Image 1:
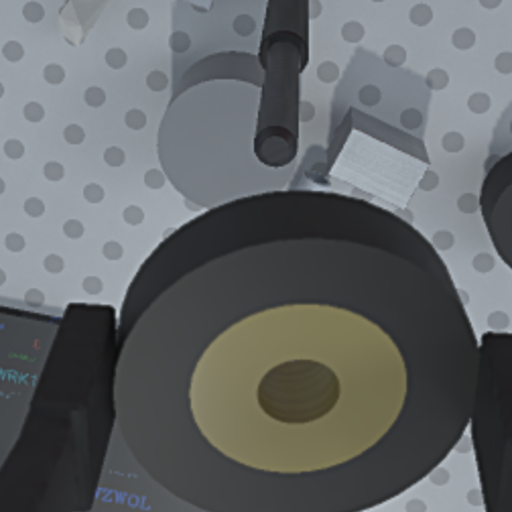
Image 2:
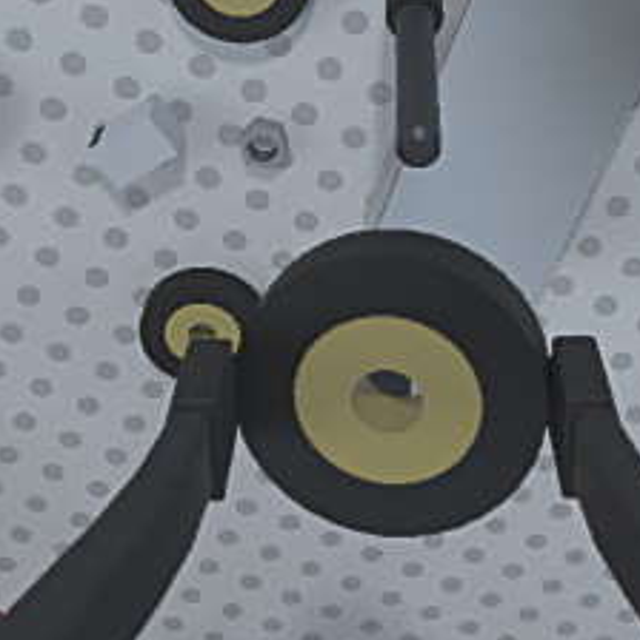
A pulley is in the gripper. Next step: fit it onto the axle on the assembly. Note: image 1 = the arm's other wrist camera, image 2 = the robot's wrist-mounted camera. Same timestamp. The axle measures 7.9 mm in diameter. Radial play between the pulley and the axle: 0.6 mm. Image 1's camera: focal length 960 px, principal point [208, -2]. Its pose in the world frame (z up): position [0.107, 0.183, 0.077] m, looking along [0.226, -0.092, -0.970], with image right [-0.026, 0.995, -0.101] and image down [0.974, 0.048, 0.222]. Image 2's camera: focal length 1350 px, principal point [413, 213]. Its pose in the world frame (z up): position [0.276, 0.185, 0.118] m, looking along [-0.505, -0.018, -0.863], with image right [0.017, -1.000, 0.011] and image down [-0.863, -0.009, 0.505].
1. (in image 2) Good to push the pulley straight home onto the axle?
No. Swing the pulley's tail end 8 degrees right and 9 degrees away from the camera, pivoting on its leading end. Move the pulley 3 mm right and 1 mm towards the camera. Then slide it straight on.
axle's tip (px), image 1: [275, 149]
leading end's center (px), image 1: [288, 330]
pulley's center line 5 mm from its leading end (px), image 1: [293, 361]
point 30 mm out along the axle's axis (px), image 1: [268, 226]
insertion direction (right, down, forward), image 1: [0.10, -0.22, 0.97]
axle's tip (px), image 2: [418, 152]
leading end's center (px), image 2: [398, 367]
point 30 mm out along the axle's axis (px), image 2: [421, 245]
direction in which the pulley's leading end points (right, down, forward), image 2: [0.13, -0.36, 0.92]
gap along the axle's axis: 58 mm
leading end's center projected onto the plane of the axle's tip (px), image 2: [398, 157]
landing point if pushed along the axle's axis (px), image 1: [294, 145]
